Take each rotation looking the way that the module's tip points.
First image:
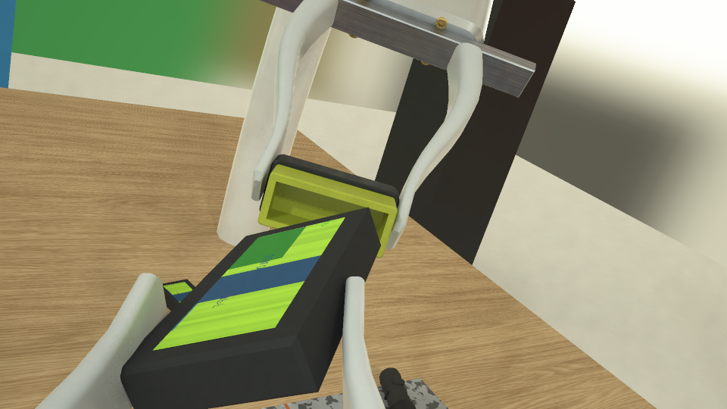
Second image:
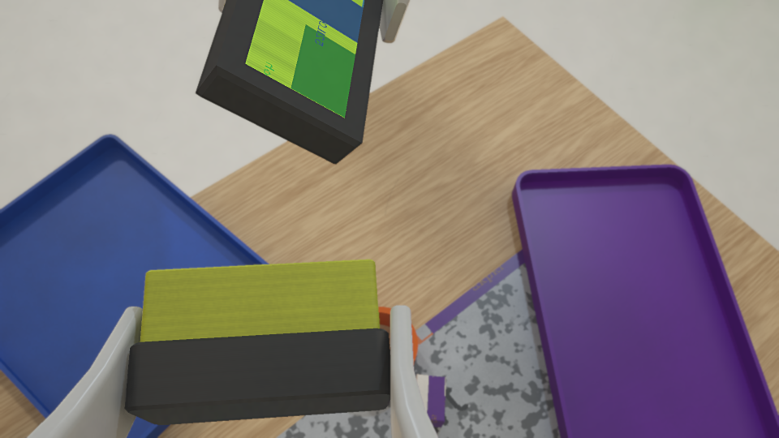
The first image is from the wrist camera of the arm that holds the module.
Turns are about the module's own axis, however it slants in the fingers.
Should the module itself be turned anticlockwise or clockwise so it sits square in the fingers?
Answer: Clockwise

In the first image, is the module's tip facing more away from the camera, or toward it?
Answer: Away

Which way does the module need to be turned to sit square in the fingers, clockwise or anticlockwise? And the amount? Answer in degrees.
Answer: 18° clockwise
